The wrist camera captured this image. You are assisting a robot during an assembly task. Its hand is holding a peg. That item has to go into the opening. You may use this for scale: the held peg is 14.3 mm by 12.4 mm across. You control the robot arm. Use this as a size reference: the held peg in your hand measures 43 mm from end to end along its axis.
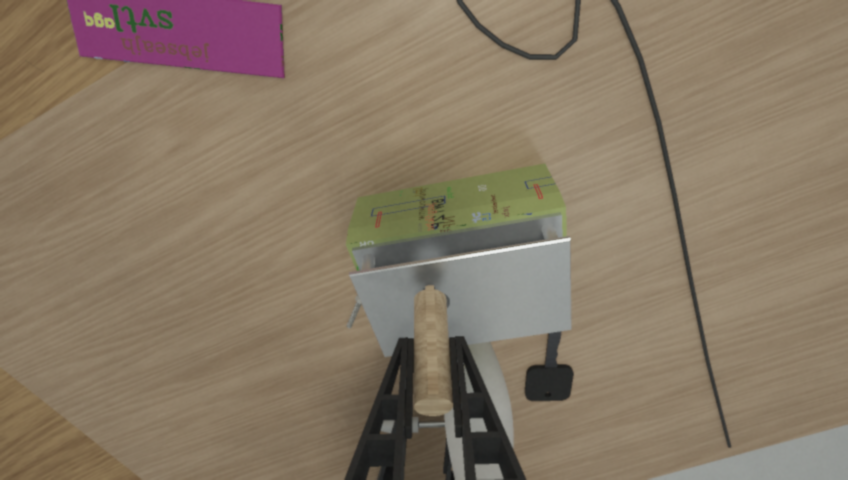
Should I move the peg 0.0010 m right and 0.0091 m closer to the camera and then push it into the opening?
Not yet. That move goes the wrong way. Swing the peg's back end 3 degrees closer to the camera, pivoting on its tip. Turn it 10 degrees counterclockwise, as seen from its back end. Move the peg 0.0010 m right and 0.0091 m farther from the camera. Then slide it straight in.
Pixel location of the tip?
x=430, y=299
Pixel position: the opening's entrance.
x=432, y=302
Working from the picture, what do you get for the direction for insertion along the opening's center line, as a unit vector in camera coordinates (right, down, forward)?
[-0.03, -0.66, 0.75]
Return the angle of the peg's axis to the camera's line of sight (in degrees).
51 degrees
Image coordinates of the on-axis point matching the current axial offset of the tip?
x=433, y=315
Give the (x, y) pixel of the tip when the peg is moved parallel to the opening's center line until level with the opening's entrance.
x=429, y=287
